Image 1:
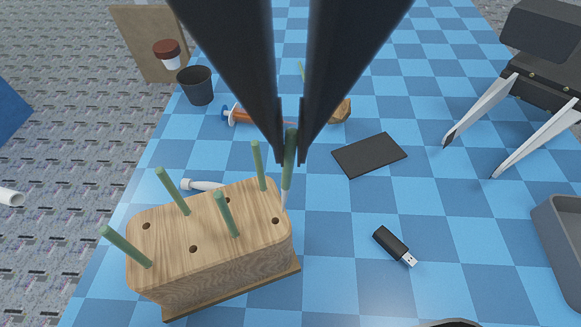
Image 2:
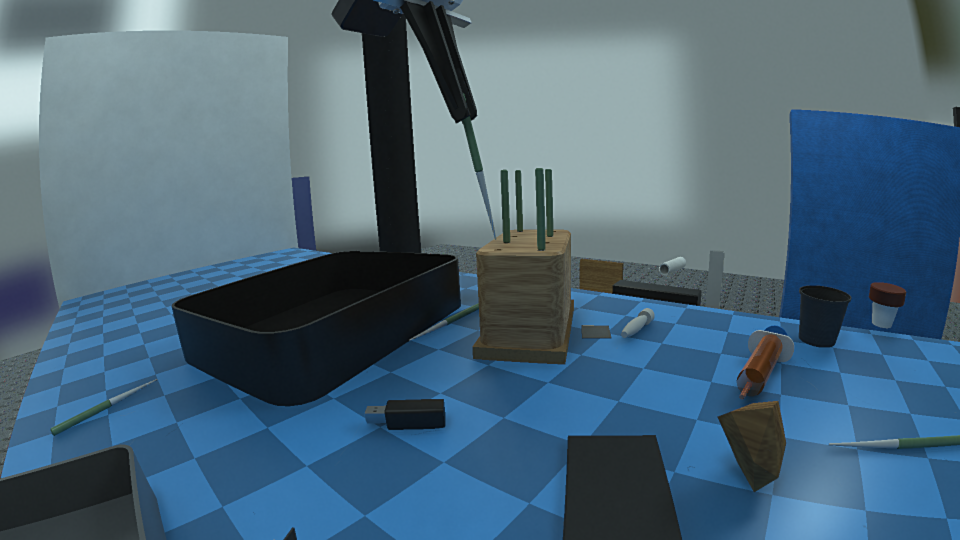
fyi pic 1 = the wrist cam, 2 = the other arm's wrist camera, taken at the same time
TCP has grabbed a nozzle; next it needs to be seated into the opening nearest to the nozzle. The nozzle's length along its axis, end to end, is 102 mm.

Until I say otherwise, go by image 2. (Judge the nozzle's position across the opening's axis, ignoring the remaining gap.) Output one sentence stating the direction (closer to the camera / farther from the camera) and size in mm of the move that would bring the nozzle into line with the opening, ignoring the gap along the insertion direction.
Move it 6.1 mm farther from the camera.

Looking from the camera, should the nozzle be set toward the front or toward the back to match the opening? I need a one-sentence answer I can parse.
It should be set toward the back.

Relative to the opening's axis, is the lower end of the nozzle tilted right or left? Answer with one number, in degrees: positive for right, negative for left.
11

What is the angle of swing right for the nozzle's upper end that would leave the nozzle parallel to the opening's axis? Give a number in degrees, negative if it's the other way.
11

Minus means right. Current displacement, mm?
1.3 mm

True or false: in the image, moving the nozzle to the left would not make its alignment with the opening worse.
False

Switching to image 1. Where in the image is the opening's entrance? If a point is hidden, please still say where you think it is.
[275, 220]

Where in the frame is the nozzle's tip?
[282, 212]

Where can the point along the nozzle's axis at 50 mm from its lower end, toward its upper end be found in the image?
[285, 184]

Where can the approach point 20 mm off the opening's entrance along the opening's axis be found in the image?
[273, 207]

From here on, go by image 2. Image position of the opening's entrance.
[498, 249]

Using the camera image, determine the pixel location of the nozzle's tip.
[495, 239]

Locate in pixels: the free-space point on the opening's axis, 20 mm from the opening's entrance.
[497, 221]

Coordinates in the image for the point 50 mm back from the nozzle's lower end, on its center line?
[478, 167]

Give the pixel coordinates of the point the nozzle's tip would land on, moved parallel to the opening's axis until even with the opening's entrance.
[496, 251]

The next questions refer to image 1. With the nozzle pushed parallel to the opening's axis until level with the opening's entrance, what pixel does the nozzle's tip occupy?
[283, 217]

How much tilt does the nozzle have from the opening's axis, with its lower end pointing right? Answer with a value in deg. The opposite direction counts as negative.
-4

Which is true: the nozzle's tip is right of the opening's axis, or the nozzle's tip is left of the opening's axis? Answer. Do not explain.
Right

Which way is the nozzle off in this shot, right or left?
It's off to the right.
